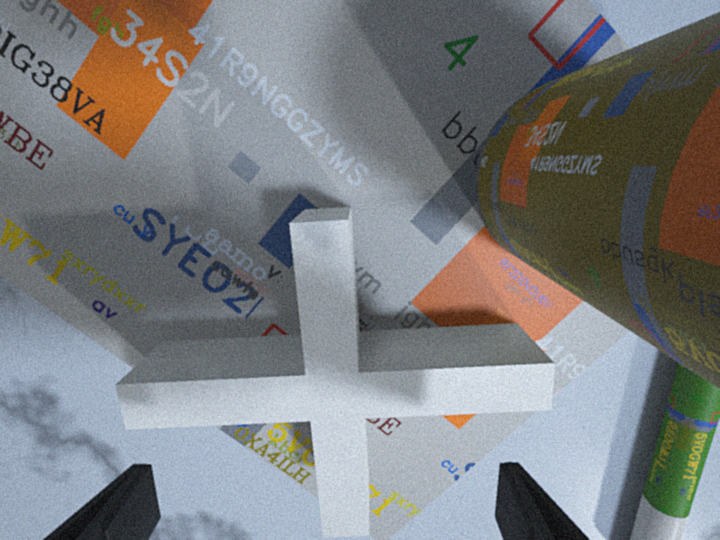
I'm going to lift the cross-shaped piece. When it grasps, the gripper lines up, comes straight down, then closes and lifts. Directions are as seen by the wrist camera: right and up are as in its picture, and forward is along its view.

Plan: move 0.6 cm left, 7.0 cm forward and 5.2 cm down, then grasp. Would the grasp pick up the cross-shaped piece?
No.
